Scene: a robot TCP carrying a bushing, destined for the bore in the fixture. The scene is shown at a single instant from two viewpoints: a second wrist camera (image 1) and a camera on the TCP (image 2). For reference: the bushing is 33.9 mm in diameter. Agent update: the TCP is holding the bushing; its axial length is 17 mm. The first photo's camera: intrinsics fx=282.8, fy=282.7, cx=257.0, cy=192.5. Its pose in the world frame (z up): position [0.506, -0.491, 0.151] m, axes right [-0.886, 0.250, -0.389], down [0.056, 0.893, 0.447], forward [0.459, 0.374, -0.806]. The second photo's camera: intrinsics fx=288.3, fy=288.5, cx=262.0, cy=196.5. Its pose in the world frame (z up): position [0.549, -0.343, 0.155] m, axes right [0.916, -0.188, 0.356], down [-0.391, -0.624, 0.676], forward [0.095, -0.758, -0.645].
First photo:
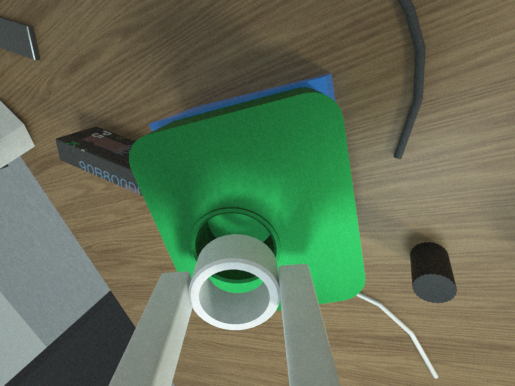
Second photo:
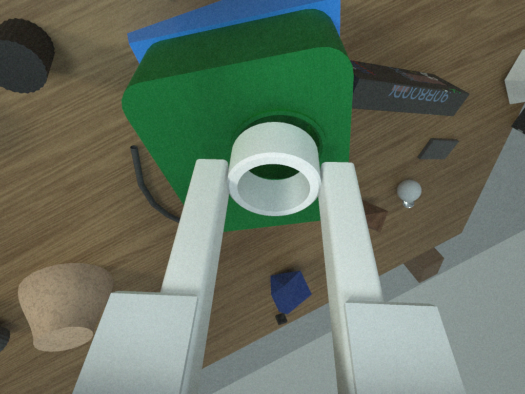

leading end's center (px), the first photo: (237, 269)
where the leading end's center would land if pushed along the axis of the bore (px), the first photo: (239, 257)
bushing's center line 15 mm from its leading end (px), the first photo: (234, 294)
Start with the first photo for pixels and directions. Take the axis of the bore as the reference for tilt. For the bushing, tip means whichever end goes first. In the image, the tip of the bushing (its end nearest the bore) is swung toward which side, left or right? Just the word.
left
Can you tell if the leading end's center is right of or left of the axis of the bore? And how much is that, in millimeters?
right, 3 mm
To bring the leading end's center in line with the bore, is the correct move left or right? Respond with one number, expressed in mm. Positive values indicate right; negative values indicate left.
-3
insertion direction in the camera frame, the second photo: [-0.01, -0.77, 0.64]
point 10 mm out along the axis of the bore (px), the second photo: (279, 169)
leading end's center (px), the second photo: (274, 157)
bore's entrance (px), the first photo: (234, 249)
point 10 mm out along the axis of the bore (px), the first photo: (230, 264)
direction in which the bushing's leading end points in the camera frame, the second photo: [0.05, -0.77, 0.63]
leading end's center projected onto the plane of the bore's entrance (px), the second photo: (273, 145)
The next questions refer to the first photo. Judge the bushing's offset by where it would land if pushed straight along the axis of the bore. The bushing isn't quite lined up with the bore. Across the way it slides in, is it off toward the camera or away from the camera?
away
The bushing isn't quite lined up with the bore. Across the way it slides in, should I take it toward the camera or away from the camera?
toward
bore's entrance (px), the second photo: (278, 152)
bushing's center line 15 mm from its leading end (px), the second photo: (273, 186)
